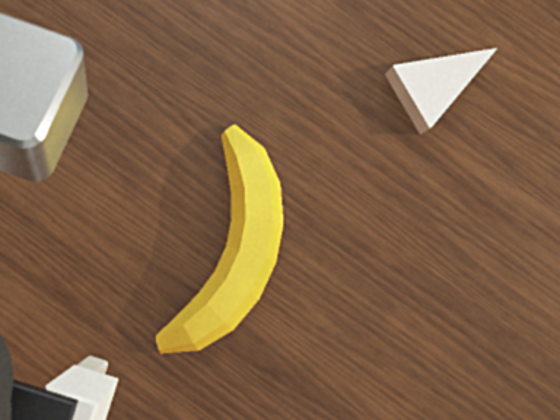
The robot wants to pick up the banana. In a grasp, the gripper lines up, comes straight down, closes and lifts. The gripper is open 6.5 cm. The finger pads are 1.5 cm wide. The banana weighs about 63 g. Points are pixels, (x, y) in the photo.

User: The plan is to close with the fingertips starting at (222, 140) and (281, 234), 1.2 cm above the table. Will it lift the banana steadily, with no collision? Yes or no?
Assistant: No
